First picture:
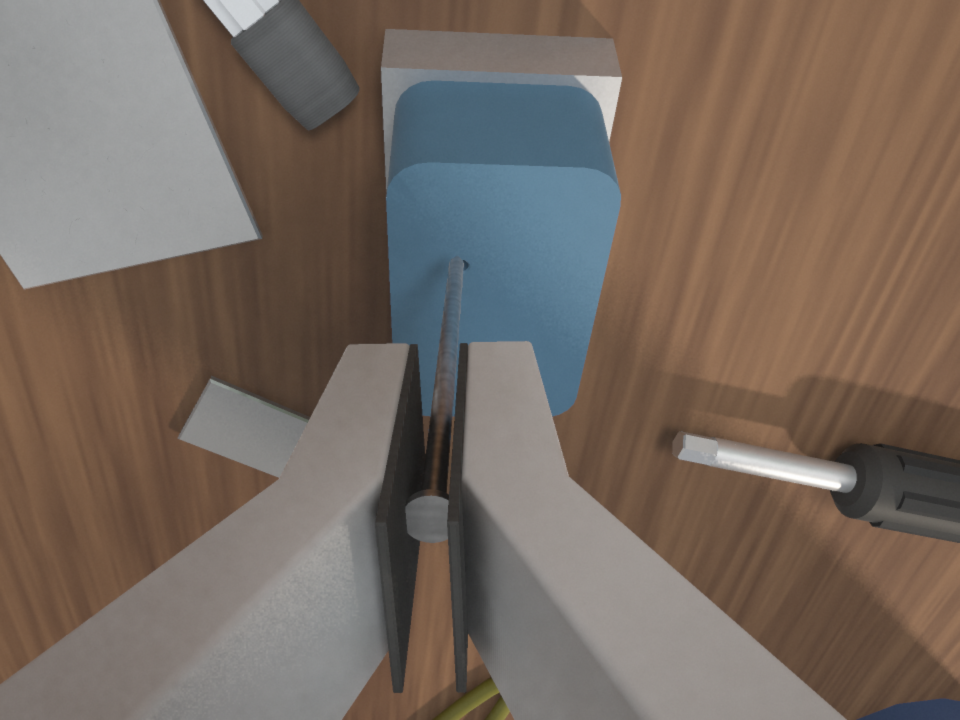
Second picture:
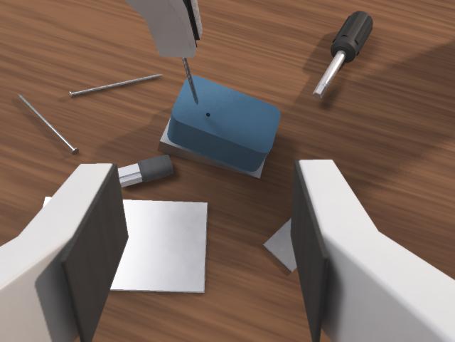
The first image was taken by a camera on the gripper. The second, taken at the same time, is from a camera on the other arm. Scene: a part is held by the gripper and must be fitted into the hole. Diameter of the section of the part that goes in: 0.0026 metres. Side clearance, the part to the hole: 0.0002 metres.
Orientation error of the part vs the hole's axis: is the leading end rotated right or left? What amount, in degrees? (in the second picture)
21° right
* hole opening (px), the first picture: [460, 266]
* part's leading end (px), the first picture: [457, 256]
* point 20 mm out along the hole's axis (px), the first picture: [461, 341]
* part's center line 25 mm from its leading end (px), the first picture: [451, 312]
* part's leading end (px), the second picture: [197, 104]
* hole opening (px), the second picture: [208, 114]
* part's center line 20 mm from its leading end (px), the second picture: [191, 84]
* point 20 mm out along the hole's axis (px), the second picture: [214, 96]
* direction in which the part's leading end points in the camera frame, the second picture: [0.13, 0.51, 0.85]
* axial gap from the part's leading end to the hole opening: 7.1 mm
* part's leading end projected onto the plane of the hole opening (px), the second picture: [195, 111]
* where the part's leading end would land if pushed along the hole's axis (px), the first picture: [457, 231]
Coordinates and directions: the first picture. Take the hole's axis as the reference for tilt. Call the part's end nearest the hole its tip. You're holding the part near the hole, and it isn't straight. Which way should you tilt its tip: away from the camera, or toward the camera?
toward
